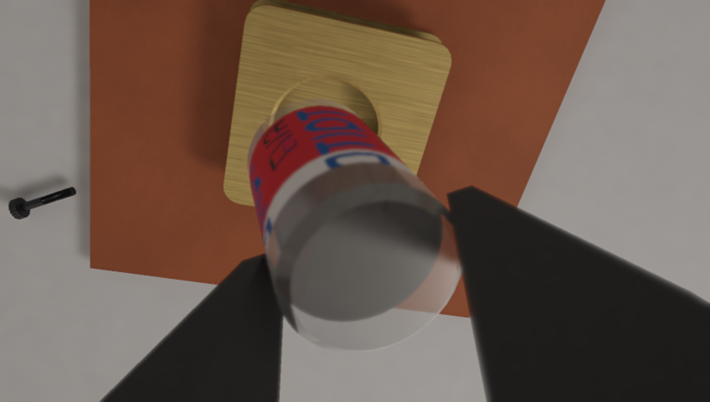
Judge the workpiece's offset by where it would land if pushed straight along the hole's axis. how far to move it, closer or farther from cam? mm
farther, 9.3 mm

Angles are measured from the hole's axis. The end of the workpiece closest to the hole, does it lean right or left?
It leans left.

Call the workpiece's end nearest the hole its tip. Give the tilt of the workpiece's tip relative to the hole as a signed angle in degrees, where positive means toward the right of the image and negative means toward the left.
-11°

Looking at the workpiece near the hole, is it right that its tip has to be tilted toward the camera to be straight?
Yes

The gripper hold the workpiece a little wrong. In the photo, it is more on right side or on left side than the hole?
Left side

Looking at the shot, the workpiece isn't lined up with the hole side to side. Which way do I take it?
Right
